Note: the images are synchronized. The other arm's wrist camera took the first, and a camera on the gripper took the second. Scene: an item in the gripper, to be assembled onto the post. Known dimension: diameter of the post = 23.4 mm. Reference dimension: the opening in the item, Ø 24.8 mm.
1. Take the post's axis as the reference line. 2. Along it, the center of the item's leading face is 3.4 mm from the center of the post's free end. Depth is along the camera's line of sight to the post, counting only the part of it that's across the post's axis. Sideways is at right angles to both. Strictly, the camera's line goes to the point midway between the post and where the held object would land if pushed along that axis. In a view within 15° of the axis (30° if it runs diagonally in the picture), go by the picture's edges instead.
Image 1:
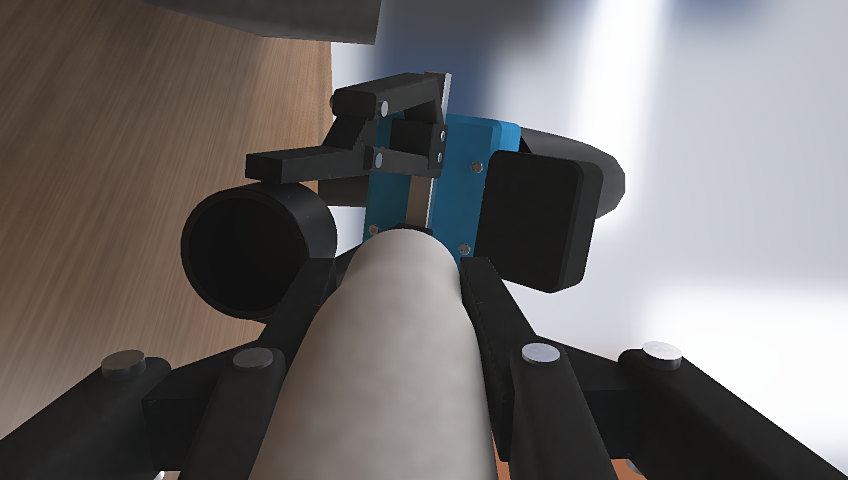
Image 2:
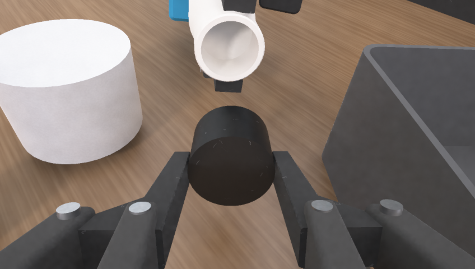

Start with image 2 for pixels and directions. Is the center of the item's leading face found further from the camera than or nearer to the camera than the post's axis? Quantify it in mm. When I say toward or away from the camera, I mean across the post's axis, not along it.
further, 34 mm

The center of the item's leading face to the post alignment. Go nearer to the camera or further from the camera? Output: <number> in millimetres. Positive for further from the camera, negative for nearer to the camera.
-34

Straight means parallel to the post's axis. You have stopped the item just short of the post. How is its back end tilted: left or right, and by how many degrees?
Left, 5°

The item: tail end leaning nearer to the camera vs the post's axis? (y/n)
yes

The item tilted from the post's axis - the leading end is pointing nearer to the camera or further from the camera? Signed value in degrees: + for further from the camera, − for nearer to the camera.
+7
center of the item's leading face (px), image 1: (243, 255)
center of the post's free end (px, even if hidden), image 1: (403, 281)
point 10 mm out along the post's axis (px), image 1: (405, 264)
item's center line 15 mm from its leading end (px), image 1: (271, 241)
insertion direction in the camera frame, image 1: [-0.02, 0.31, -0.95]
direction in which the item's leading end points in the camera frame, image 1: [-0.12, 0.20, -0.97]
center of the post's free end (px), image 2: (230, 50)
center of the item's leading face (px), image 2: (231, 138)
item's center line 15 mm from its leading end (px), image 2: (231, 161)
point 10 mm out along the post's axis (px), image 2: (233, 63)
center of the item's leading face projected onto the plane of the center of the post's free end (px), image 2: (230, 133)
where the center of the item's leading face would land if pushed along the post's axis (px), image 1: (238, 261)
